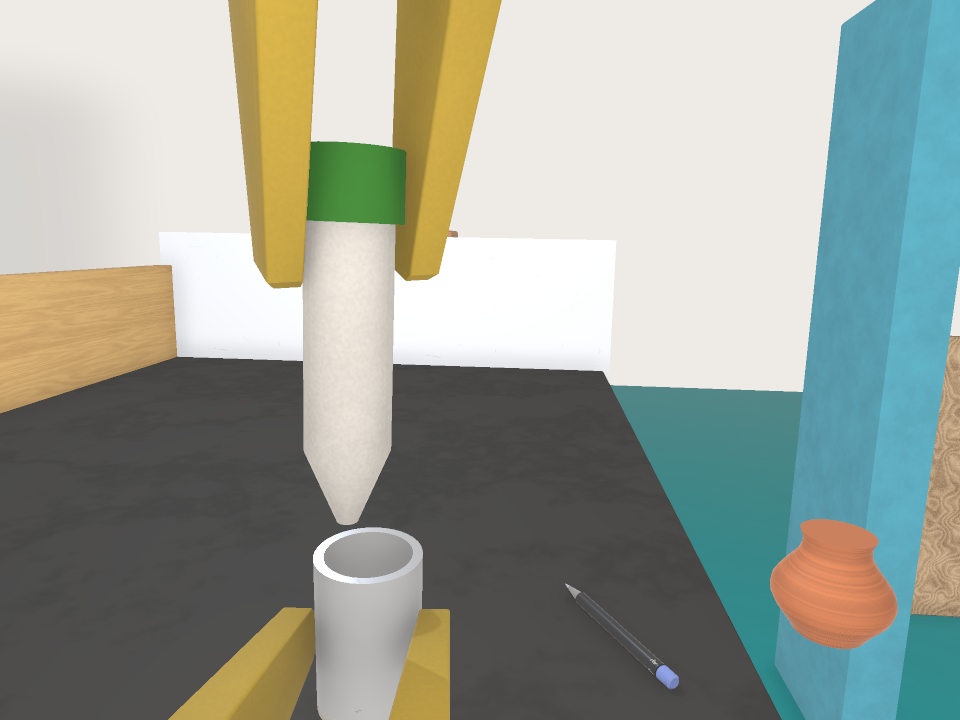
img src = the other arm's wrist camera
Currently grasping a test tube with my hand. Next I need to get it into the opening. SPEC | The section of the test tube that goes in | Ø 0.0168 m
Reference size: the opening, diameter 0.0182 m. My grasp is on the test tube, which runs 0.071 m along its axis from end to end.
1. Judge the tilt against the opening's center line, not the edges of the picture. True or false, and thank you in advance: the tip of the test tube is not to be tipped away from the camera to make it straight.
False
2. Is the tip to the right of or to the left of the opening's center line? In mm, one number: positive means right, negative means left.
-4.2
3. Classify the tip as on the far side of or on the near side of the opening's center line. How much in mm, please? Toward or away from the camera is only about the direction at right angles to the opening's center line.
1.6 mm to the near side
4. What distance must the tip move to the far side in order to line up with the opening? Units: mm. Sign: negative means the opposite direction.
1.6
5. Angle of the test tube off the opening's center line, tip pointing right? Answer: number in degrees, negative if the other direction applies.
-1
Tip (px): [347, 520]
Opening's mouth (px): [368, 553]
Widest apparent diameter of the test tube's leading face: 21 px
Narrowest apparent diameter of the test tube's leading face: 9 px
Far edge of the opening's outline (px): [367, 532]
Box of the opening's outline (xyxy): [323, 531, 412, 577]
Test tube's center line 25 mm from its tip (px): [348, 399]
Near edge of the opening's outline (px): [369, 577]
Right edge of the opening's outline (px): [412, 550]
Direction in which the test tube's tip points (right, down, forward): [-0.04, 0.98, 0.19]
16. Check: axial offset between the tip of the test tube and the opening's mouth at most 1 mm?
No
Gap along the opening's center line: 8.5 mm
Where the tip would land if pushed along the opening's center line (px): [348, 558]
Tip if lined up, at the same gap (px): [368, 515]
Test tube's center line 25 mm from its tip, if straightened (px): [345, 400]
